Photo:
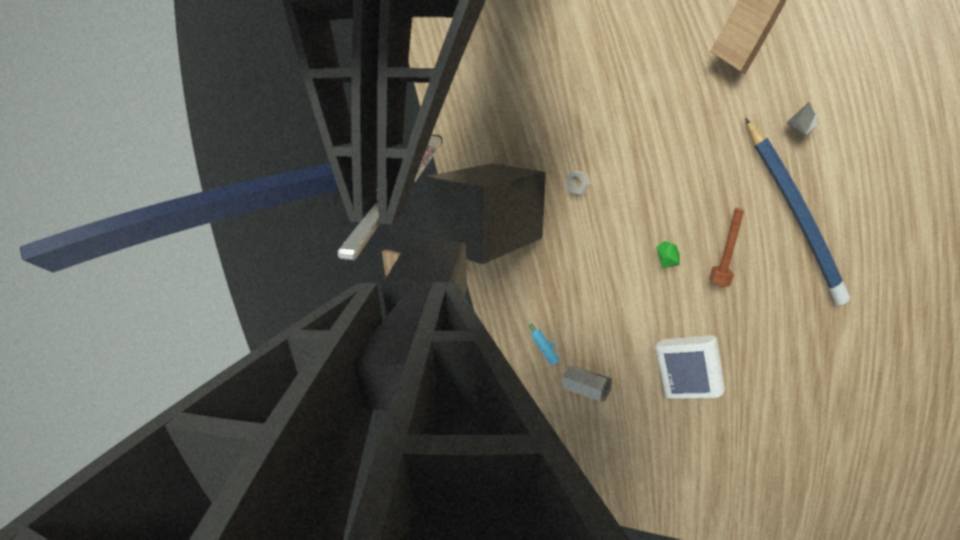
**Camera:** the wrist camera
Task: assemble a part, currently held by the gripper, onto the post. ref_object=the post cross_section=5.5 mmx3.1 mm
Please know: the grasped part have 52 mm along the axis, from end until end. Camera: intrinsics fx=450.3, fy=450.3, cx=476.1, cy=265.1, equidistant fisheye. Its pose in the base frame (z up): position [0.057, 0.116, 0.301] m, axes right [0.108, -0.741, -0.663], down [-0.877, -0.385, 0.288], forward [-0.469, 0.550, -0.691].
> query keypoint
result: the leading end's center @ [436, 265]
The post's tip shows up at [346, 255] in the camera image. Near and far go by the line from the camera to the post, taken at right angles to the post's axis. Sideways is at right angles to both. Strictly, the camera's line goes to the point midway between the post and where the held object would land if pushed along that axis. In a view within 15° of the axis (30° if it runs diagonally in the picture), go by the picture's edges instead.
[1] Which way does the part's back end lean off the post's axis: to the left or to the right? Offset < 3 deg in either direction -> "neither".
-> neither
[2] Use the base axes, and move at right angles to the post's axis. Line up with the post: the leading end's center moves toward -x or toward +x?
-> -x
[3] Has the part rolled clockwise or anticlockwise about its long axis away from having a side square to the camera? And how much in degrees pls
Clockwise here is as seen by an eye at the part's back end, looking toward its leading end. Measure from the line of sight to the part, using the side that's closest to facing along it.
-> anticlockwise, 24 deg
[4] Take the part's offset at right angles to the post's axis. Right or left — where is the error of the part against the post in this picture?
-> Right
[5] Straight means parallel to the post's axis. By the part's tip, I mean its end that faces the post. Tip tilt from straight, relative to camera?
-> 2° away from the camera.
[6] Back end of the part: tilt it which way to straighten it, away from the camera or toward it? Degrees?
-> Away from the camera, 2°
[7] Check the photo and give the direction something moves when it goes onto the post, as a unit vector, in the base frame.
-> [0.00, 0.61, -0.79]
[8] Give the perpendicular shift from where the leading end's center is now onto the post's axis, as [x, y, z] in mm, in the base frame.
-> [-1.3, 21.0, 16.1]
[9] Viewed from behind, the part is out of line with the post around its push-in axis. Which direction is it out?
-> Counterclockwise
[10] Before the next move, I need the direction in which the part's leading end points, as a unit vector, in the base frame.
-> [-0.05, 0.59, -0.80]
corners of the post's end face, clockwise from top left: [339, 252], [352, 254], [352, 259], [339, 257]
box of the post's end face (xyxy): [339, 252, 352, 259]
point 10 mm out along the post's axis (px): [334, 272]
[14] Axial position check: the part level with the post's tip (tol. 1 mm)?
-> yes
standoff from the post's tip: 0.001 m
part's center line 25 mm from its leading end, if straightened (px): [420, 316]
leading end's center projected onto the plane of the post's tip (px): [437, 264]
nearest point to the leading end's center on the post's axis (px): [345, 257]
